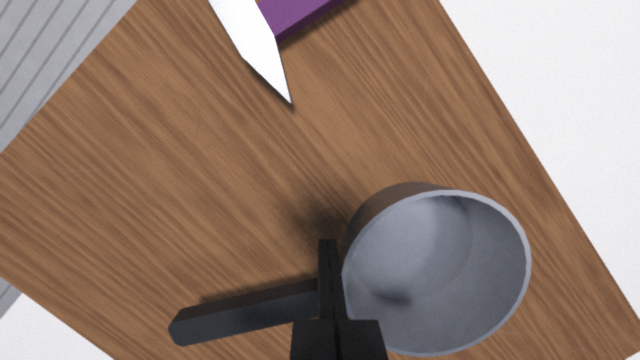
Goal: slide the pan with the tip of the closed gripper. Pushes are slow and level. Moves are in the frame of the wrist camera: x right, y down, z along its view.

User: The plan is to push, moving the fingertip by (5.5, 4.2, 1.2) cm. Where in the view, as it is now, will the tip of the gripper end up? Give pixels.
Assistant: (402, 306)

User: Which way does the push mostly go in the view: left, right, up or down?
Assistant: right

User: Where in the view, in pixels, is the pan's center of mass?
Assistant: (405, 259)

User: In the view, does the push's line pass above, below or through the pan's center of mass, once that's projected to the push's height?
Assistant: Below it

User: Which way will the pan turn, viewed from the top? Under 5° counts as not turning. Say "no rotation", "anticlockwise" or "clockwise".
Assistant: anticlockwise
